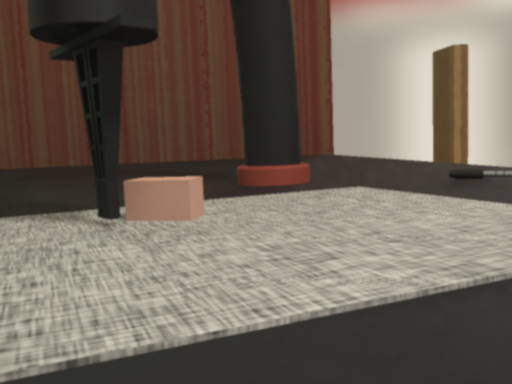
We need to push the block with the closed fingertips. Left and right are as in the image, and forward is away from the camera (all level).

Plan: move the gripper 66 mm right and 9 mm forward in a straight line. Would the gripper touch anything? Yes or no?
Yes
